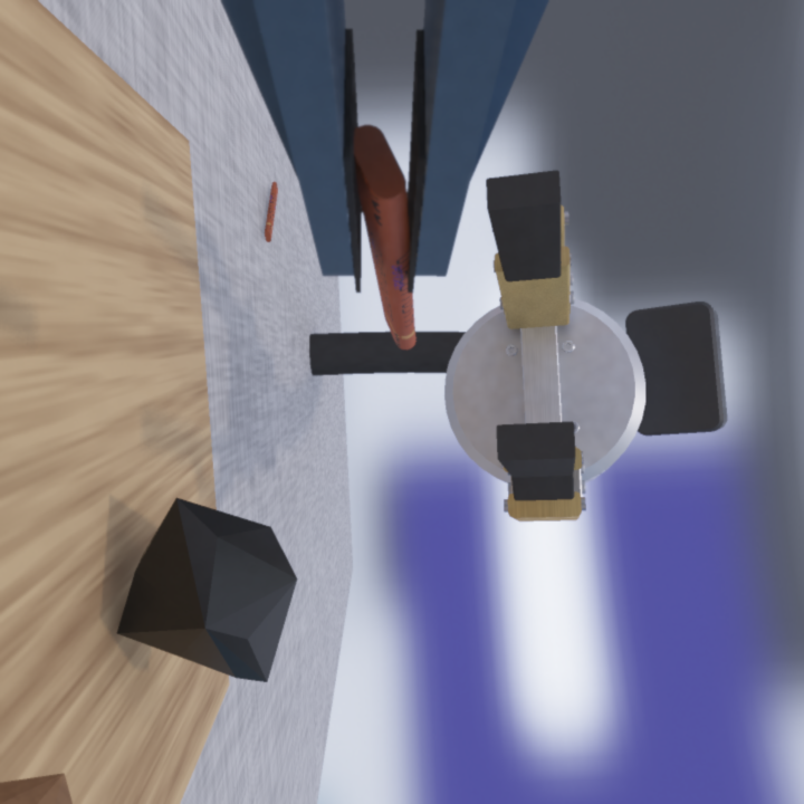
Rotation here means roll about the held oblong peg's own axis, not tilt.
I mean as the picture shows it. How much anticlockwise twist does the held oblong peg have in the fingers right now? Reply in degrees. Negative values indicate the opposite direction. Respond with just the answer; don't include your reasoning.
25
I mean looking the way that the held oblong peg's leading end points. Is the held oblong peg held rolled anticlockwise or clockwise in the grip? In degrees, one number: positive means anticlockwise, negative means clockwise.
25
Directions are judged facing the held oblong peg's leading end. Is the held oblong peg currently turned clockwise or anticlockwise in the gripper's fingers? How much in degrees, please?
Clockwise, 25°
